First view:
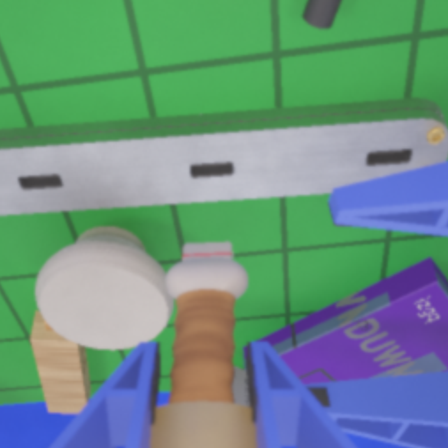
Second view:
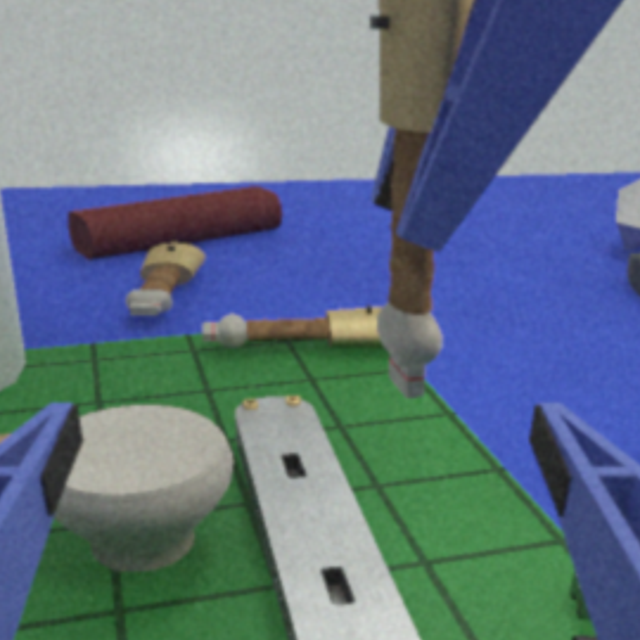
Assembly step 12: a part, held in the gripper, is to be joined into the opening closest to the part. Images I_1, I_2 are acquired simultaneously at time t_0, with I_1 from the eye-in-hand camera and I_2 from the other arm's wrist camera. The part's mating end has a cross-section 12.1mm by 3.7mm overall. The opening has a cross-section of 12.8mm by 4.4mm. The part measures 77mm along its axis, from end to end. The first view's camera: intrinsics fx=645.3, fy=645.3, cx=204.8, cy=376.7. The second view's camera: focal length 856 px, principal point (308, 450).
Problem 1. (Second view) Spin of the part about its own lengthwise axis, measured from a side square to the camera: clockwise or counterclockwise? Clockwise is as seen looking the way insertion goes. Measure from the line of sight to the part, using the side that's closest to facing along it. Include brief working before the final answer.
Across its tip, its midline runs from (397, 387) to (413, 385)
Square to the camera, that would run from (396, 386) to (414, 387)
So it's rolled about 19° counterclockwise
Answer: Counterclockwise
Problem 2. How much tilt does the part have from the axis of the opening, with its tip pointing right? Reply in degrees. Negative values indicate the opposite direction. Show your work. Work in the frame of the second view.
Tip at (405, 386)
50 mm back along its center line: (418, 120)
If it were straight, that would be at (422, 121)
The difference has a component of 3.6 px left
At about 5.83 px/mm, that's 3.6 / 5.83 = 0.6 mm
Its tail end leans asin(0.6 / 50) = 1° that way, so its tip points right
Answer: 1
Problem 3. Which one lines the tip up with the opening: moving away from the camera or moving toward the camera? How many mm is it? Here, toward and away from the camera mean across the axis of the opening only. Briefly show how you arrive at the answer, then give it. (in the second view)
The second view: tip at (405, 386), opening at (337, 585)
The first view: tip at (208, 248), opening at (211, 170)
Let g be the gap along the axis, d the offset away from the second view's camera, and s the offset to the right in the second view
s ≈ 12.5 mm
In the second view it looks 39.6 mm out along the axis: 0.79 g + 0.62 d - 0.03 s = 39.6
In the first view it looks -1.3 mm across the axis (right is positive): -0.97 d + 0.23 s = -1.3
Solving: g = 47.2 mm, d = 4.3 mm
Answer: Toward, 4.3 mm
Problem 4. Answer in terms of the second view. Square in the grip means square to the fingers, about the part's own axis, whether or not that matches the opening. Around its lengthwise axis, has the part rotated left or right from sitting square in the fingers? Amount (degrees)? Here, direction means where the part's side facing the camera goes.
Right, 5 degrees
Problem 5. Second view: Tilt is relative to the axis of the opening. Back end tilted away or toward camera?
away
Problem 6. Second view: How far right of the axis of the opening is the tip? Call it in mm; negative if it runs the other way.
12.5
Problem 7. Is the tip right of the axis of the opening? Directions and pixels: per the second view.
Yes
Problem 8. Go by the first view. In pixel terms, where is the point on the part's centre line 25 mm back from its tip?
(204, 325)
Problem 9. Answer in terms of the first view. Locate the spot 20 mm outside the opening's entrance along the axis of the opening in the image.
(212, 214)
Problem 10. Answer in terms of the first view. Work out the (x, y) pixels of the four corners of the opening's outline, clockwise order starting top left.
(190, 165), (232, 162), (232, 174), (192, 177)
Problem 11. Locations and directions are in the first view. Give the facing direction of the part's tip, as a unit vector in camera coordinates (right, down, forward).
[0.04, -0.83, 0.56]
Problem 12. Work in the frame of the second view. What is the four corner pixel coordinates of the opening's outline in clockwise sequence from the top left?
(322, 569), (340, 567), (353, 602), (334, 604)
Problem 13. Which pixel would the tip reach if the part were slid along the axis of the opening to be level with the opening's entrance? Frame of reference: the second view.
(393, 576)
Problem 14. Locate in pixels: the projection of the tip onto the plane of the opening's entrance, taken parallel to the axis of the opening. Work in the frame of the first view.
(206, 132)
